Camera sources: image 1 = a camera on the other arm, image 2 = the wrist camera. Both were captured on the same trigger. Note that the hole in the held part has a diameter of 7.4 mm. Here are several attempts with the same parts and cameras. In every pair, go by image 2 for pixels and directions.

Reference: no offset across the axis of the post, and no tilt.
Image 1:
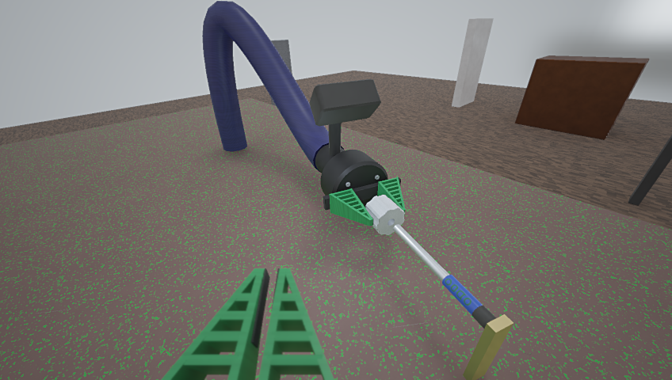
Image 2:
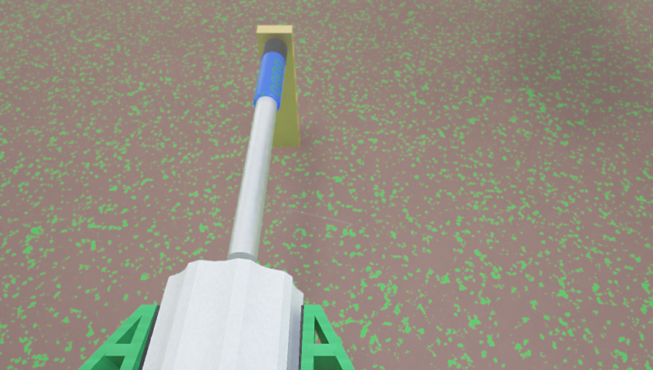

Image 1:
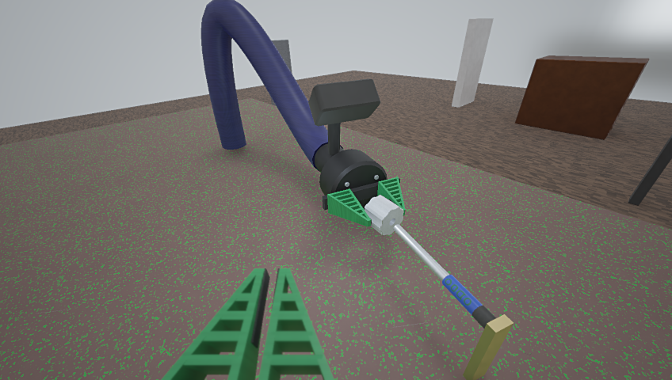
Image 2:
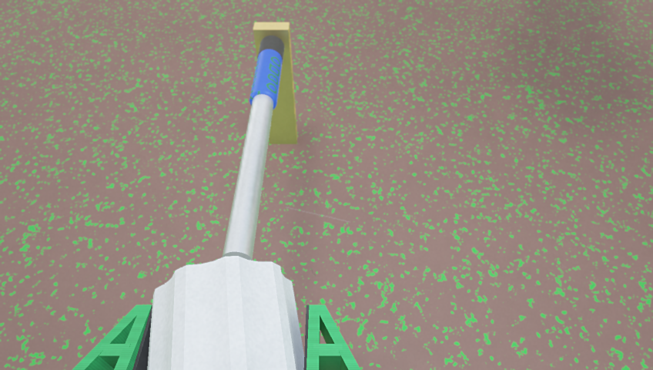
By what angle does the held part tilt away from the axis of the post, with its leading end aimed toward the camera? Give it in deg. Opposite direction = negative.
-4
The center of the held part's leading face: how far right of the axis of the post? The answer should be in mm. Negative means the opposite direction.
-1.3
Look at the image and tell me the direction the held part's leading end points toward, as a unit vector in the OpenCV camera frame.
[-0.21, -0.72, 0.66]
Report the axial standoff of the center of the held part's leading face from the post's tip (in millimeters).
8.5

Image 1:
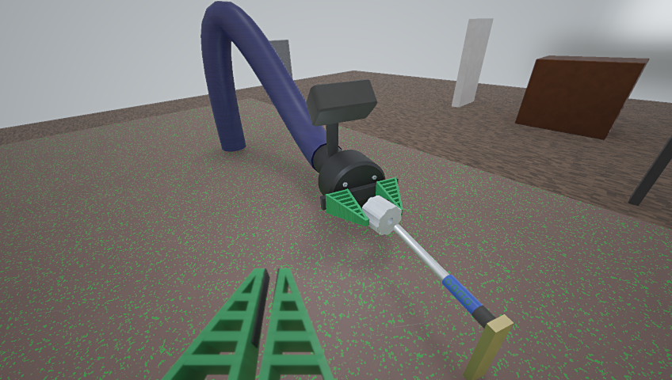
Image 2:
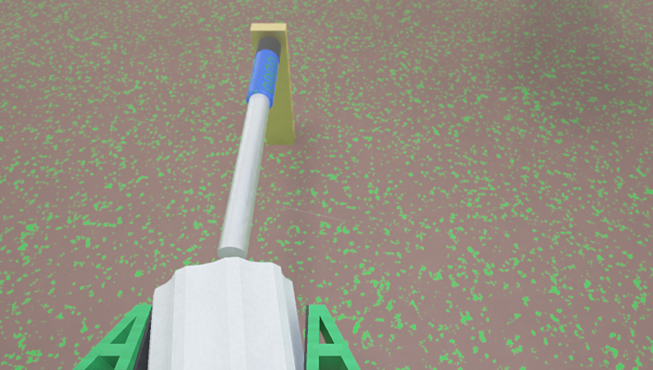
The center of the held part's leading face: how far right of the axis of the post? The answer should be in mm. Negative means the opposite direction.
0.1
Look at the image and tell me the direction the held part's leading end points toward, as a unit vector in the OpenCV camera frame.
[-0.20, -0.74, 0.64]
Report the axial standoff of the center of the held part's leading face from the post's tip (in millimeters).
9.8

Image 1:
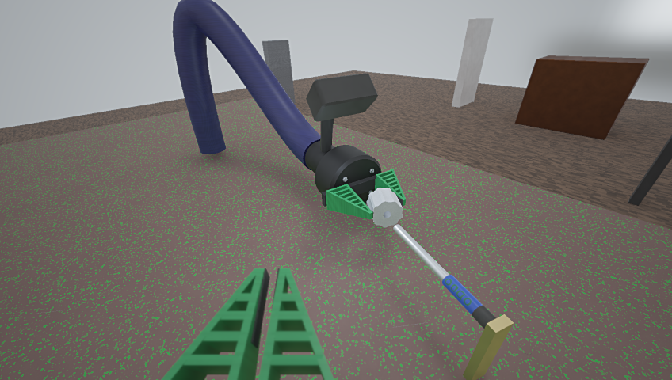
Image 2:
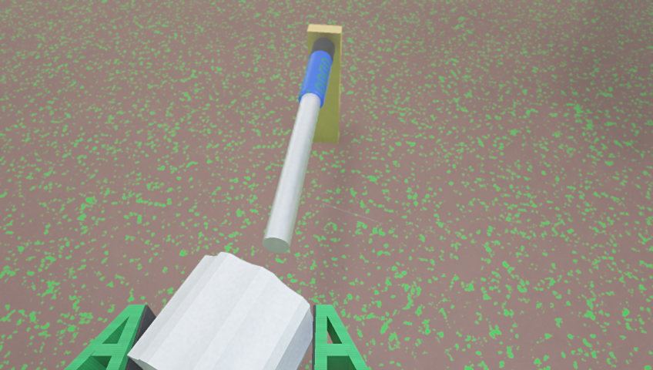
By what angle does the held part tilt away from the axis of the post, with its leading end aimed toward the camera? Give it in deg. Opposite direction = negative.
6
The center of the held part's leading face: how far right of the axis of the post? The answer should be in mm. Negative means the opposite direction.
-0.8
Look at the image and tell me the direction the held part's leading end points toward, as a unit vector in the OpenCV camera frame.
[0.44, -0.68, 0.58]
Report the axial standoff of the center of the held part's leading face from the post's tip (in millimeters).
15.4
